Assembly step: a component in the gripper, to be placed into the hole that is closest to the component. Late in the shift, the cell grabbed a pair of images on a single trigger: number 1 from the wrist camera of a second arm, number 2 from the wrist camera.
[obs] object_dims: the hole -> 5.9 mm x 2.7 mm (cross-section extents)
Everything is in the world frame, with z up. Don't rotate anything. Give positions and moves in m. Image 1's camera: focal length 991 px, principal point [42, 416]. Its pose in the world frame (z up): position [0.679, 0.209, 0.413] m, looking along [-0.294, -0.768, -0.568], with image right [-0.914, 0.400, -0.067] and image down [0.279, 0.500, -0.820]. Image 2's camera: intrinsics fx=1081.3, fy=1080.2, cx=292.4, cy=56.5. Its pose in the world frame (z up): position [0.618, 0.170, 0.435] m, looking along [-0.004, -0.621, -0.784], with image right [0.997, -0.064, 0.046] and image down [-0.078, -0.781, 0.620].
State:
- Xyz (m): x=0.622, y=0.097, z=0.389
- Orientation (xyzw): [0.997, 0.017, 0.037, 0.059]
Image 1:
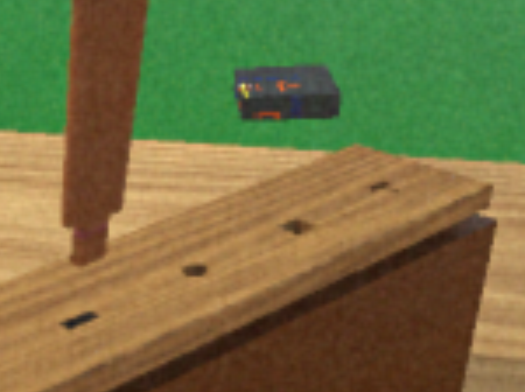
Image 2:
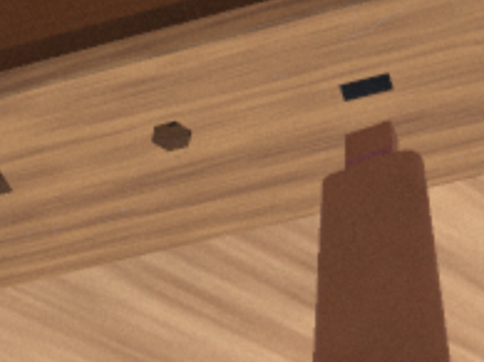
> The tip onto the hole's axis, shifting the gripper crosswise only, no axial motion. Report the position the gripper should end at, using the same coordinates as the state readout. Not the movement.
x=0.623, y=0.094, z=0.389
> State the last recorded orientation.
[0.997, 0.017, 0.037, 0.059]
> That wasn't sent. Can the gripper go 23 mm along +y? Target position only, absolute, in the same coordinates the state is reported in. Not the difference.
x=0.622, y=0.120, z=0.389
